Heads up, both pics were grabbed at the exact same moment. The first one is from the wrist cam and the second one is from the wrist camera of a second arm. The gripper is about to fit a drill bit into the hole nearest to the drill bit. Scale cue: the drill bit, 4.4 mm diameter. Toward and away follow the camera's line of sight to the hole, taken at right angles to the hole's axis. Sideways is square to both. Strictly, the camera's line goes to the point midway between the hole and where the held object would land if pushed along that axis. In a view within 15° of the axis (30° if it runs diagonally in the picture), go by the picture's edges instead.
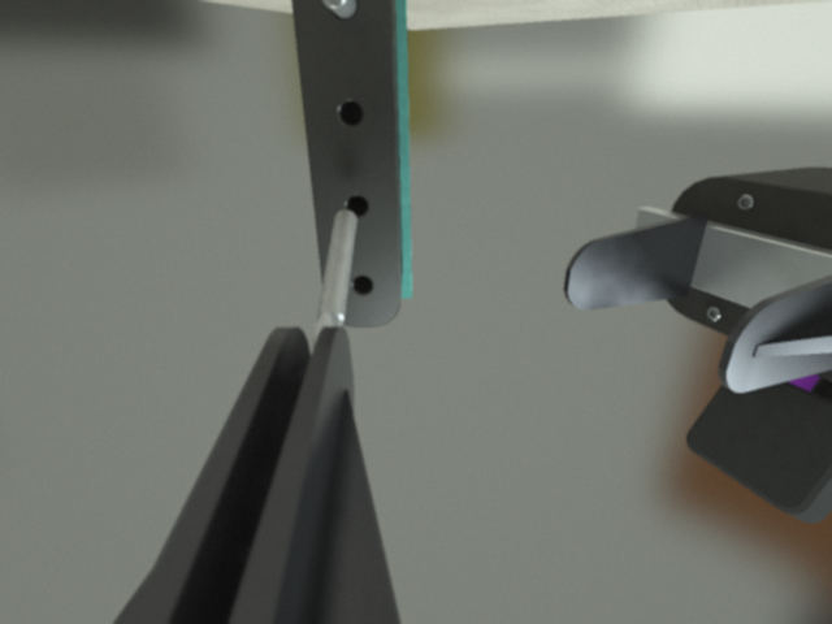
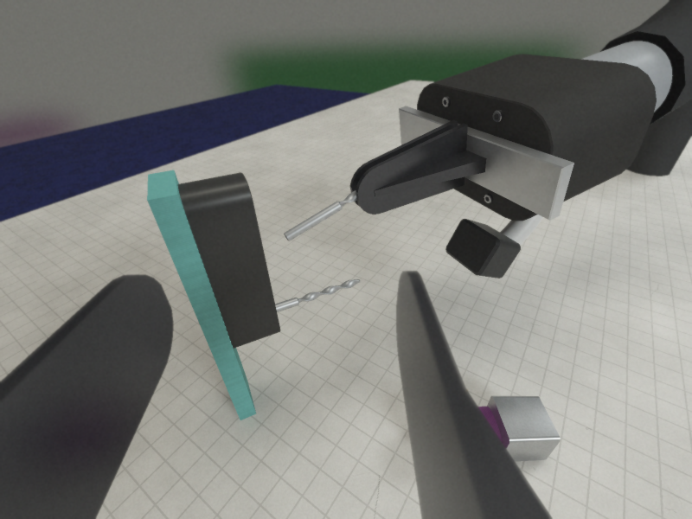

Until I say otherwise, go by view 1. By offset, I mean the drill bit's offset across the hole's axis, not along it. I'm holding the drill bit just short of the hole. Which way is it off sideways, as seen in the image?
Left.
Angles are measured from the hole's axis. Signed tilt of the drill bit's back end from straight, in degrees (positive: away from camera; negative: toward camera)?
+17°
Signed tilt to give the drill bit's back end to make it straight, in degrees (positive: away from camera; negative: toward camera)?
-17°
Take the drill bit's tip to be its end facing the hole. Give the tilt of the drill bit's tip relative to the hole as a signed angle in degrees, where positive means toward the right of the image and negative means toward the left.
-9°
